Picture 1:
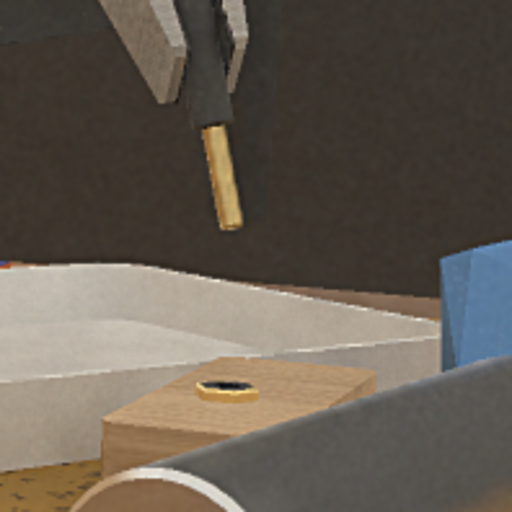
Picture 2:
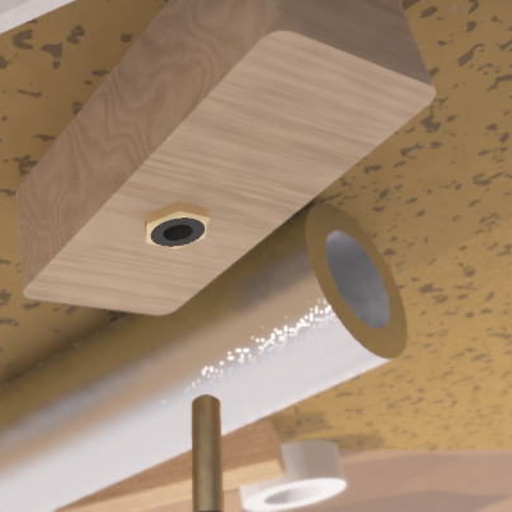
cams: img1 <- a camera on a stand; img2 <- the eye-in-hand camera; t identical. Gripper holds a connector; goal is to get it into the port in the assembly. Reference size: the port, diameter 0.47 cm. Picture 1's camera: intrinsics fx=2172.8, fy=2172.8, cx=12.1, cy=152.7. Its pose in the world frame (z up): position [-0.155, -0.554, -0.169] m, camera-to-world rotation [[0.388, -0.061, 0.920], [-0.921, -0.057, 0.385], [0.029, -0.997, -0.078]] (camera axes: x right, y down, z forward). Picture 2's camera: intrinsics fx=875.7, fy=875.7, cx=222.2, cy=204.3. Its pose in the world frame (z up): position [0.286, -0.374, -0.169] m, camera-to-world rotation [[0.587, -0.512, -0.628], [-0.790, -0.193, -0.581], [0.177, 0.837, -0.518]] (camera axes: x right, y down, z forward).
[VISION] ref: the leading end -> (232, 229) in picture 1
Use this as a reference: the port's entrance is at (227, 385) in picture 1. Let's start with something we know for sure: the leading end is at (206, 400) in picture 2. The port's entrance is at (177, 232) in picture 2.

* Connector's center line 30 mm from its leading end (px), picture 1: (200, 56)
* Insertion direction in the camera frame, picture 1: [-0.03, 1.00, 0.08]
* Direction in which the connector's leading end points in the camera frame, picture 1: [0.17, 0.98, -0.14]
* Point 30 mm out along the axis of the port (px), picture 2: (211, 421)
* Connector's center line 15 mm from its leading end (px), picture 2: (208, 502)
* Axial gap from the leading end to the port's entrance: 26.8 mm
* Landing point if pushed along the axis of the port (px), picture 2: (176, 233)
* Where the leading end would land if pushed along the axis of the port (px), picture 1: (226, 386)
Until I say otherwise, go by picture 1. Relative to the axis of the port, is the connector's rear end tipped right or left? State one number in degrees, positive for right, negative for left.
-13
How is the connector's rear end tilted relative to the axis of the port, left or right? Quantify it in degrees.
Left, 13°
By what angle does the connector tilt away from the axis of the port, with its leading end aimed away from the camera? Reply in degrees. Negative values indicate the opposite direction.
-12
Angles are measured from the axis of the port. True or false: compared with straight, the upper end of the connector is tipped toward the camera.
False
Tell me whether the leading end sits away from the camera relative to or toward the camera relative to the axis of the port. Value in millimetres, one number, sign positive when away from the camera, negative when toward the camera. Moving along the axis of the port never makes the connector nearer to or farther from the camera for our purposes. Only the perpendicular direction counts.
-0.3
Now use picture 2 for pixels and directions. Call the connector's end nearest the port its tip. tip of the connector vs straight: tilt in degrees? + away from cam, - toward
+15°
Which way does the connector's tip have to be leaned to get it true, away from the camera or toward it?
Toward
